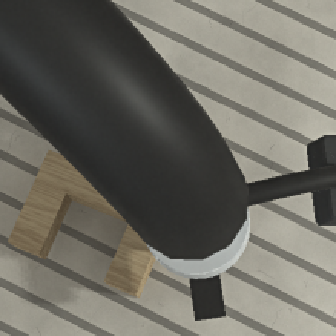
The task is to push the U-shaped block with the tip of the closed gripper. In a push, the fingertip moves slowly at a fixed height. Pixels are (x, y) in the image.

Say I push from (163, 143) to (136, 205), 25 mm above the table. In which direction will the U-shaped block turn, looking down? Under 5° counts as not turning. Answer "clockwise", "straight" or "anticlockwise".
clockwise
